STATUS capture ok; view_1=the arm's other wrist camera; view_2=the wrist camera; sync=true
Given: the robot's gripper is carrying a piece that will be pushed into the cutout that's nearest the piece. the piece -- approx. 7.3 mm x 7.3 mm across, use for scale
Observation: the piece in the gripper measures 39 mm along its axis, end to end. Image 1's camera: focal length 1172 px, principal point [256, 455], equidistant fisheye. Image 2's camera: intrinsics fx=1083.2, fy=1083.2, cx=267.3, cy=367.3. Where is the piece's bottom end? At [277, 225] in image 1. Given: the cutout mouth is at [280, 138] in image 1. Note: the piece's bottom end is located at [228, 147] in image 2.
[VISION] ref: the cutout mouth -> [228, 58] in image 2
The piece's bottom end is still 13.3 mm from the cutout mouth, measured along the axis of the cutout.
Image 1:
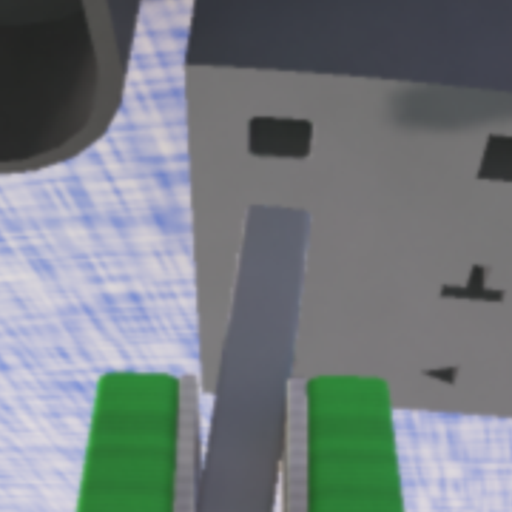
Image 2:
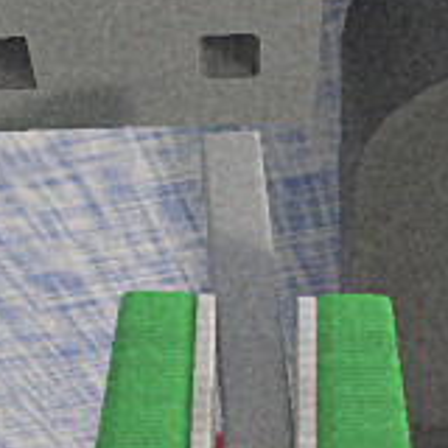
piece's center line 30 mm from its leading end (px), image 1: [243, 461]
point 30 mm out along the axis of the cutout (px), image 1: [261, 361]
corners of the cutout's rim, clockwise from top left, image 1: [249, 116], [313, 121], [310, 159], [248, 155]
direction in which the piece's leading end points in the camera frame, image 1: [0.12, -0.88, 0.47]
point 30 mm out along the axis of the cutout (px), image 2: [239, 259]
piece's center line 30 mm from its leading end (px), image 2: [252, 379]
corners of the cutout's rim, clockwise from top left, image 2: [197, 36], [259, 34], [258, 78], [199, 80]
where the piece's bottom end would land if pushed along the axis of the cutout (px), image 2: [224, 64]
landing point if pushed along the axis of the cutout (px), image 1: [285, 133]

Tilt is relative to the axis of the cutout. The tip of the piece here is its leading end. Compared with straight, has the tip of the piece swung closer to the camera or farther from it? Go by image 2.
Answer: closer

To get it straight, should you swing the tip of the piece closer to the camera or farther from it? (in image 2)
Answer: farther

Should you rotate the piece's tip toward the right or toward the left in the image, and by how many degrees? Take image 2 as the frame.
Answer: Toward the right, 3°

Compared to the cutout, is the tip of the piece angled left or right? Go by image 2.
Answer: Left.

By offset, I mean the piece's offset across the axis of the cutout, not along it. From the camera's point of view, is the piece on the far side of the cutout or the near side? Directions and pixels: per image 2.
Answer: The far side

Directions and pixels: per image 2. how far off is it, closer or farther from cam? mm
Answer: farther, 1.0 mm
